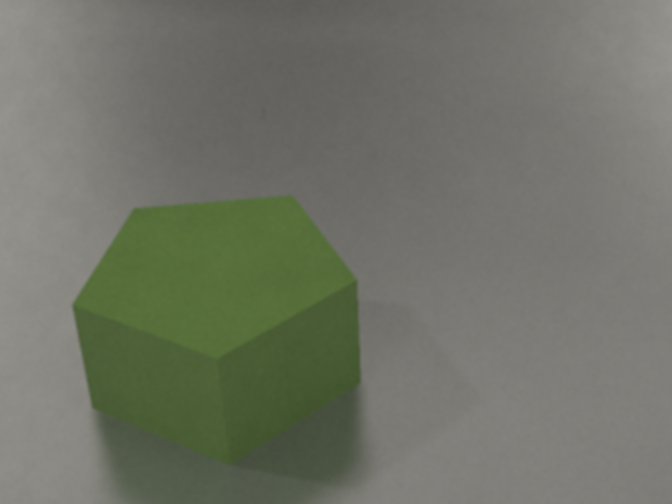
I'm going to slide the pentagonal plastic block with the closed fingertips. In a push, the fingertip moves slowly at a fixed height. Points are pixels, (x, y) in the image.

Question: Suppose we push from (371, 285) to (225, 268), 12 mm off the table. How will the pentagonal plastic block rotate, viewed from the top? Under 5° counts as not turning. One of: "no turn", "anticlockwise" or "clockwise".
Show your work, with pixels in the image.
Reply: In the image, it goes mostly left.
The center of mass is at (221, 317). Projected to the push's height, it's at (222, 334).
The push's line passes above the center of mass.
Pushing left, above the center of mass, turns it counterclockwise.
Answer: anticlockwise
